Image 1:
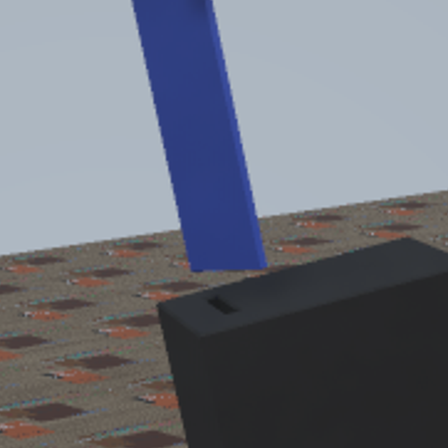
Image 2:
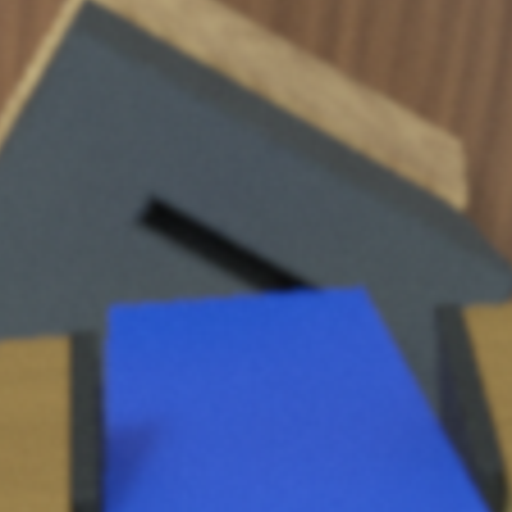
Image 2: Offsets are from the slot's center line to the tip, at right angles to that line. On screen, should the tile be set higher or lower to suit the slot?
higher
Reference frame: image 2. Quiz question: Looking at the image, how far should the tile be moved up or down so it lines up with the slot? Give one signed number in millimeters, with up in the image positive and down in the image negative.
+2.3 mm
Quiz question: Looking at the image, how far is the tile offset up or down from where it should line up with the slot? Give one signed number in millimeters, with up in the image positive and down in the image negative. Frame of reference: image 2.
-2.3 mm
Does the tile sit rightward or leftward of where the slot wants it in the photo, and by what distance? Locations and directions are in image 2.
Leftward, 2.0 mm
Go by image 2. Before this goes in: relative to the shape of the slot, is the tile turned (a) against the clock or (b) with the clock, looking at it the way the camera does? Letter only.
a
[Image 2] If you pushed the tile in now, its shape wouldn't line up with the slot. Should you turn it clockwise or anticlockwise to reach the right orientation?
Turn it clockwise.
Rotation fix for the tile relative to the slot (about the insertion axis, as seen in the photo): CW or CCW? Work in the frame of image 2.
CW
